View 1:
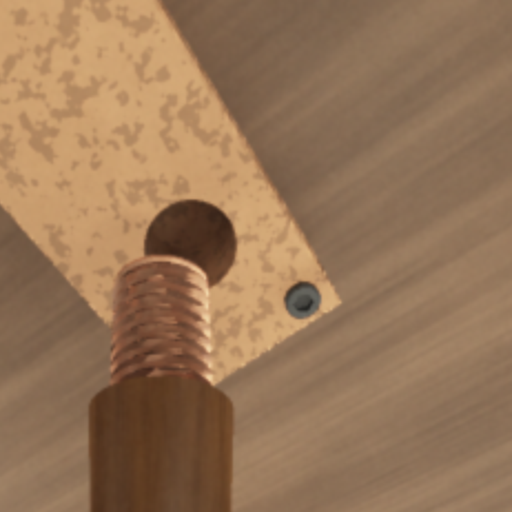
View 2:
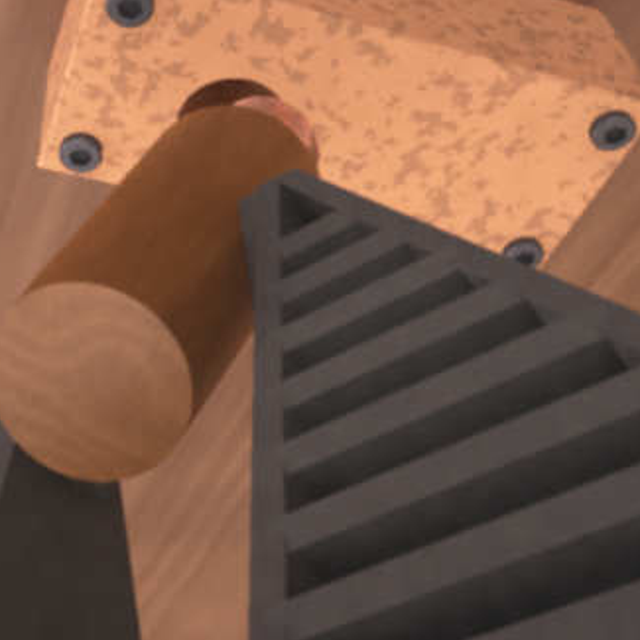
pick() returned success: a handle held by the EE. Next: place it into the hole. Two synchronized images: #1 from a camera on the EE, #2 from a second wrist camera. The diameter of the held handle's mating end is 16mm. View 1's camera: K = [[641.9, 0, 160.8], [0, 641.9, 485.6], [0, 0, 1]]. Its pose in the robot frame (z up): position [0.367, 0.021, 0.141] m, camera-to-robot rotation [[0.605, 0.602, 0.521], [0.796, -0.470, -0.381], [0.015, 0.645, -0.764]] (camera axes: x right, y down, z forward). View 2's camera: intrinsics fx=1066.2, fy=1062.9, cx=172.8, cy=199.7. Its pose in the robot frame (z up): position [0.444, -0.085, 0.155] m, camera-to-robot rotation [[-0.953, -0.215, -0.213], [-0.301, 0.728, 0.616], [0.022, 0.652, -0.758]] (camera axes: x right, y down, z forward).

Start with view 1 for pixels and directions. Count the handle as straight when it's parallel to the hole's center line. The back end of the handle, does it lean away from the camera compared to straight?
Yes
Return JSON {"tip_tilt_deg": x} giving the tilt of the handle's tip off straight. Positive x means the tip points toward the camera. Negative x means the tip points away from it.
{"tip_tilt_deg": 29}
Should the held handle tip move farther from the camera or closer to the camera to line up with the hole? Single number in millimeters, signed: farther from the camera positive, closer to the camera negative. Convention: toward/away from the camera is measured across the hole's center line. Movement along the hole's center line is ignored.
-0.9
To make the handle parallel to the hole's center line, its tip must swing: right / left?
Left
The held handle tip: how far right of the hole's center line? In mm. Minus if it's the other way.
-5.4
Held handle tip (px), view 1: (161, 285)
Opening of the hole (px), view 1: (190, 248)
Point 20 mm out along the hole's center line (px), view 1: (197, 296)
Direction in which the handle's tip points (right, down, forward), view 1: [0.00, -0.94, 0.35]
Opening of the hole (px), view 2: (231, 123)
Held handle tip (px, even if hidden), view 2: (264, 152)
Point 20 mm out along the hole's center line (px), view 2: (241, 212)
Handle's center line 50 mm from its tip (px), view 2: (173, 271)
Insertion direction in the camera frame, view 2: [-0.02, -0.65, 0.76]
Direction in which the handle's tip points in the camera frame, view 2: [0.25, -0.26, 0.93]
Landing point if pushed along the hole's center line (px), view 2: (256, 100)
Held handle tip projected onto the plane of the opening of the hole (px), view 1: (160, 257)
